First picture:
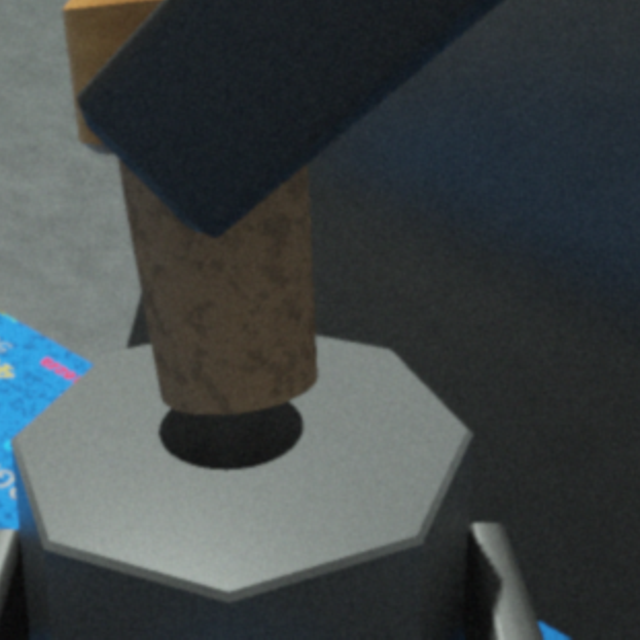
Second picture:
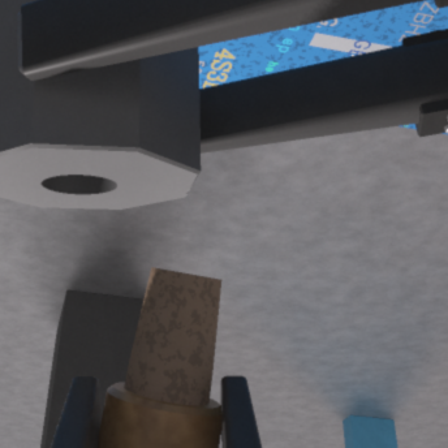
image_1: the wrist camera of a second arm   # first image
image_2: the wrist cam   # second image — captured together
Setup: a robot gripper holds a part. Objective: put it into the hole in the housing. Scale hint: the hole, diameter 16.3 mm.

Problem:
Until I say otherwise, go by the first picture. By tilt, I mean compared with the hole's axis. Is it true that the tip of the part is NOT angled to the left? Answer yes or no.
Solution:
yes
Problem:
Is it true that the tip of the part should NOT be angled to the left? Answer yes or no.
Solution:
no
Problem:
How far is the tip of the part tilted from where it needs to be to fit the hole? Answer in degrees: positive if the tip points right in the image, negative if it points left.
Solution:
+4.7°
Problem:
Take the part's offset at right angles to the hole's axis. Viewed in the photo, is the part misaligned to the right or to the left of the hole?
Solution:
Right
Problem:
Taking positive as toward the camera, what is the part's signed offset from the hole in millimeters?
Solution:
+24.2 mm
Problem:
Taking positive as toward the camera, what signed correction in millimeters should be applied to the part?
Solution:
-24.2 mm
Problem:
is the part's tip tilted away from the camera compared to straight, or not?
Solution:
no
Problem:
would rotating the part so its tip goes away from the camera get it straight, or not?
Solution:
yes
